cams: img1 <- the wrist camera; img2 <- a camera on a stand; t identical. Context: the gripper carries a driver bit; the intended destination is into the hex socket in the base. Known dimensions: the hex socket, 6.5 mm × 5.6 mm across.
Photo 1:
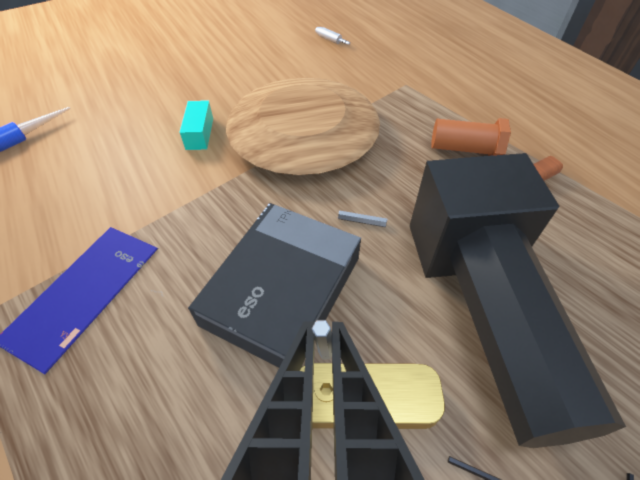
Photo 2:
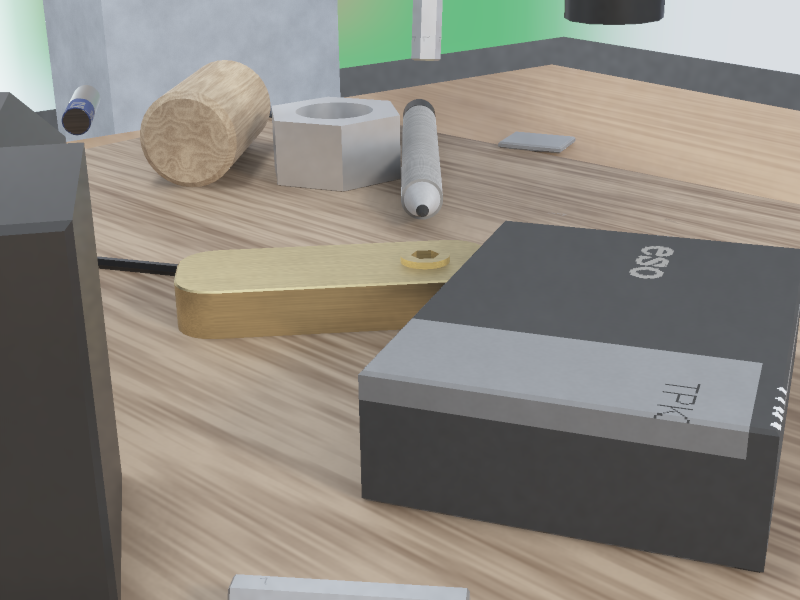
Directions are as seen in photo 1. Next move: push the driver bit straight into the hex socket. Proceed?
No. Swing the driver bit's back end 3° right and 9° to the far side, pivoting on its tip. Move the driver bit 1 mm to the near side. Then push it straight in.
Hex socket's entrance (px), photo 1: (326,389)
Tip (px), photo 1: (326,352)
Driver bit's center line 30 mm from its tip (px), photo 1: (321,330)
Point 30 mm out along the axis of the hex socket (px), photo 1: (326,366)
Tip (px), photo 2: (425,60)
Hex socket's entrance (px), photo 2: (425,254)
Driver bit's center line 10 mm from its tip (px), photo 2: (427,11)
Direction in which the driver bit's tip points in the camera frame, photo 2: [-0.03, 0.98, 0.22]
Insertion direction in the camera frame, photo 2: [0.01, 0.93, 0.36]
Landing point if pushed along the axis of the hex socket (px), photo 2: (426,255)
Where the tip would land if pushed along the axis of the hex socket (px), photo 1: (325,387)

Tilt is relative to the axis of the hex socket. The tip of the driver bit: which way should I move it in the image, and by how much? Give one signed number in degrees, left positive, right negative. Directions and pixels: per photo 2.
-2°

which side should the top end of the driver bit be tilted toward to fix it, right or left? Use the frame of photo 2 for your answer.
left

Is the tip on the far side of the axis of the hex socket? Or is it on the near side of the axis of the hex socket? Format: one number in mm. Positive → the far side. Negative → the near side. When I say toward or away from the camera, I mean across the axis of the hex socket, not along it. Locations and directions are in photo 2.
-1

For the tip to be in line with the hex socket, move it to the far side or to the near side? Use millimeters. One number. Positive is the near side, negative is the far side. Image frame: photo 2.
-1
